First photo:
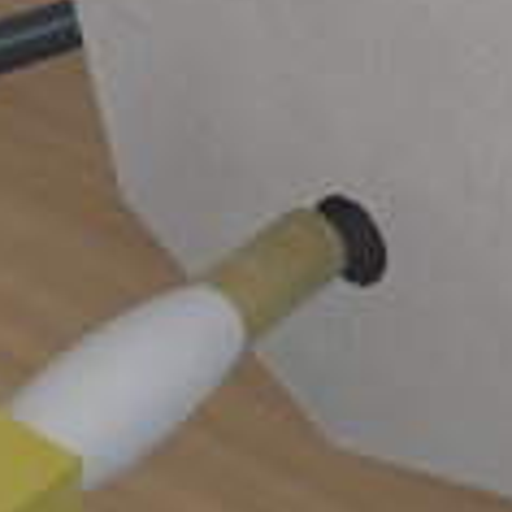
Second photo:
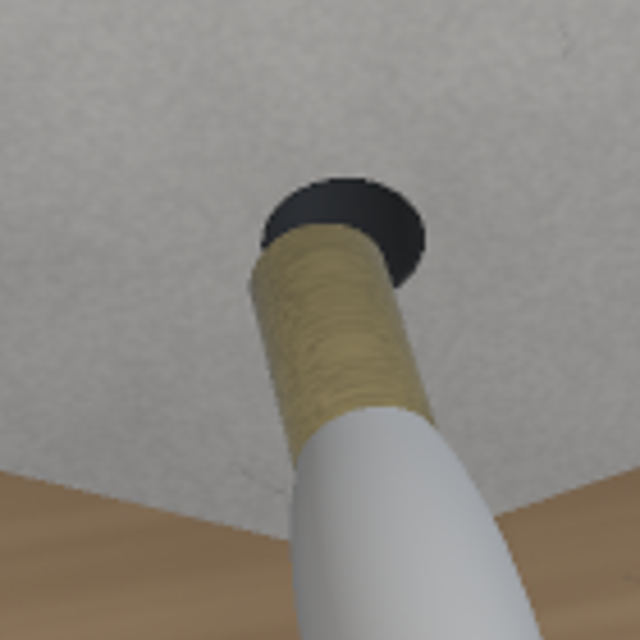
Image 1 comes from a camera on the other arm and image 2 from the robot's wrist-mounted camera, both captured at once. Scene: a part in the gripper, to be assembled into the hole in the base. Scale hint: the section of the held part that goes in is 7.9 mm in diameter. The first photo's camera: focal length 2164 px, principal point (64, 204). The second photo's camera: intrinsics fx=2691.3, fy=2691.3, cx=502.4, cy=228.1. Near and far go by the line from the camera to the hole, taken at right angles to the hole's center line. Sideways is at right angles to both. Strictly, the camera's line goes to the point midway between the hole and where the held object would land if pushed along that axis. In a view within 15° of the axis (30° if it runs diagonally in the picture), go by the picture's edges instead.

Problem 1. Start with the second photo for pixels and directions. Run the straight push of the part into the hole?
No. Swing the part's back end 8 deg to the left, pivoting on its tip. Move the part 0.0017 m to the right. Then guide it straight in.
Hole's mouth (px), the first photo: (349, 240)
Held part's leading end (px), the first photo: (312, 243)
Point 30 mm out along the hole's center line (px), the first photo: (121, 376)
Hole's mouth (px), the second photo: (343, 242)
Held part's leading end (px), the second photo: (316, 275)
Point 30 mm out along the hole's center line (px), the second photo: (373, 622)
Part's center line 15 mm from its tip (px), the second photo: (365, 448)
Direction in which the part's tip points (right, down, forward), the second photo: [-0.22, -0.60, 0.77]
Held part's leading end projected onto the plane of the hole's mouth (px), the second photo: (314, 239)
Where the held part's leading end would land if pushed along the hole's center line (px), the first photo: (336, 229)
